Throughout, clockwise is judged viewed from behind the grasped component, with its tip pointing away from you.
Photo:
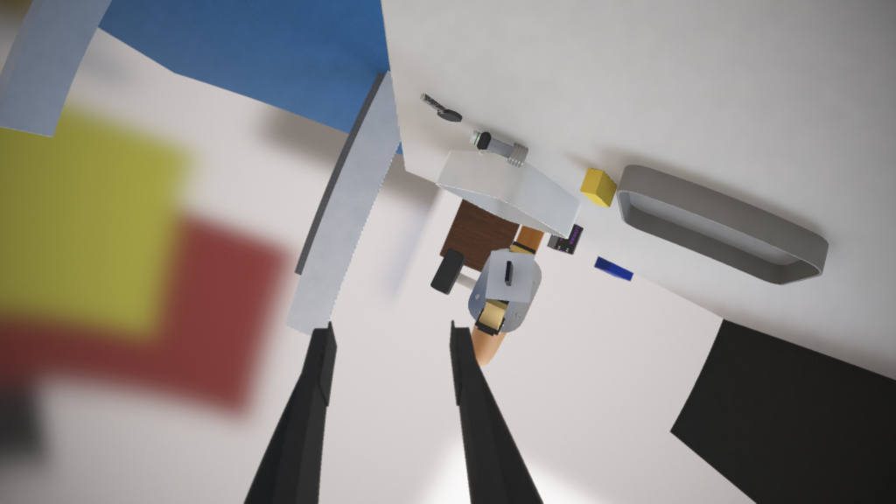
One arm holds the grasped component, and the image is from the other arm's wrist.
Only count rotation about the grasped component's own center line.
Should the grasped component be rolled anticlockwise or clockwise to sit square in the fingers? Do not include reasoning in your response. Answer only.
Anticlockwise
